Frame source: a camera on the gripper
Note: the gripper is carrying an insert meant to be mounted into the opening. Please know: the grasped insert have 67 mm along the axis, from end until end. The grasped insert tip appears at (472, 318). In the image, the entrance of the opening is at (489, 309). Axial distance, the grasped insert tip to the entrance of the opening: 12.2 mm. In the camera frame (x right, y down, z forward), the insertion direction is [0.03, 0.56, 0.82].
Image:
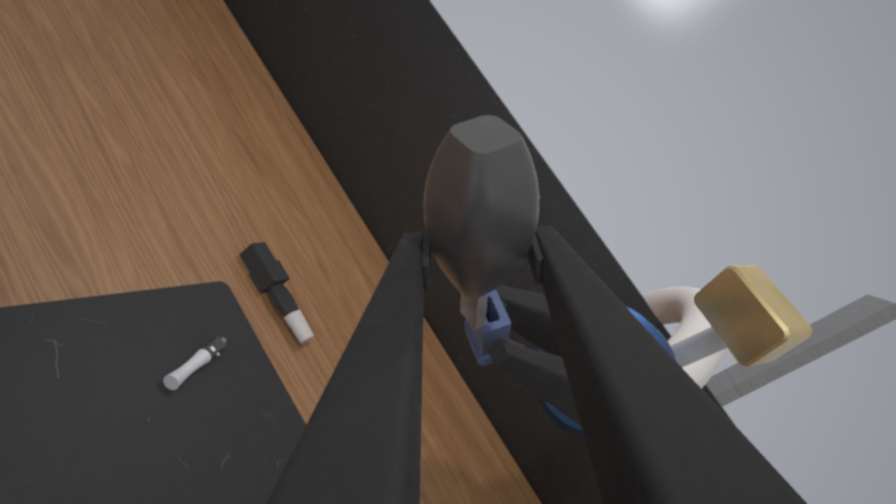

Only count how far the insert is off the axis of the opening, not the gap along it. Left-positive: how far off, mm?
5 mm

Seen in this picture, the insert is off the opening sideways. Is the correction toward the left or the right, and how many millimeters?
Toward the right, 5 mm

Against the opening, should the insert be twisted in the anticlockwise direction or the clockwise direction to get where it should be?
clockwise

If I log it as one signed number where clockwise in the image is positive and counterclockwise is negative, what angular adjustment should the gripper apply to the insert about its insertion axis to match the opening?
14°

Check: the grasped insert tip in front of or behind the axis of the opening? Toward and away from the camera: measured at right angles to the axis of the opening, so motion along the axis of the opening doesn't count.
in front

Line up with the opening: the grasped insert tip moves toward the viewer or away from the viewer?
away

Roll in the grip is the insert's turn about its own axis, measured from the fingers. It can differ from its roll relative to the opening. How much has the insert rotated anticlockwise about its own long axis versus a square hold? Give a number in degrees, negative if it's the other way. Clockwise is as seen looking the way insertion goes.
31

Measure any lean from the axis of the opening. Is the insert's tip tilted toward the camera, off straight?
Yes.

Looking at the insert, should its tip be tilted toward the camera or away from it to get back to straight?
away

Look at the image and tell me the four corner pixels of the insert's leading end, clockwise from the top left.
(460, 311), (469, 307), (484, 325), (475, 329)

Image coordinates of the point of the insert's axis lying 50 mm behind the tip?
(481, 193)

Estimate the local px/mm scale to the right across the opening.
2.9

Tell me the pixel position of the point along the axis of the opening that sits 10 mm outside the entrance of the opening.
(490, 294)

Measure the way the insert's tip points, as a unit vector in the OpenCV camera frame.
[-0.01, 0.72, 0.70]

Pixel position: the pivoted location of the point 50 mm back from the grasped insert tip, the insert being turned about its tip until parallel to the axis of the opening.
(474, 222)

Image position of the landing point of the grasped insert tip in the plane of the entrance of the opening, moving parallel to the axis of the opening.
(472, 334)
